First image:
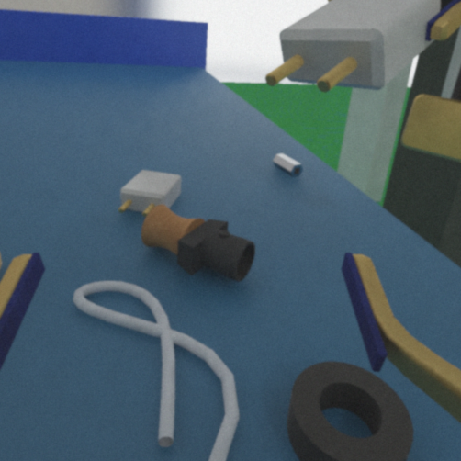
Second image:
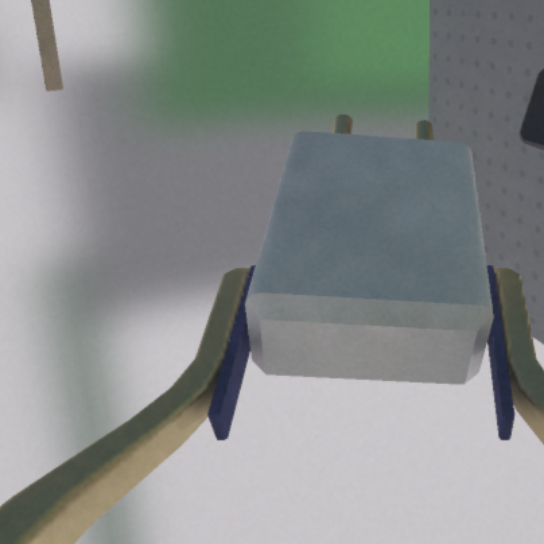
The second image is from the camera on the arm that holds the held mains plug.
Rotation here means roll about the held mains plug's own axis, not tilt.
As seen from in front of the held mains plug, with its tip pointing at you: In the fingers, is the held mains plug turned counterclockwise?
Yes
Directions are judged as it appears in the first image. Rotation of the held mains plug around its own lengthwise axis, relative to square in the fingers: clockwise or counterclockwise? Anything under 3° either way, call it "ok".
Counterclockwise
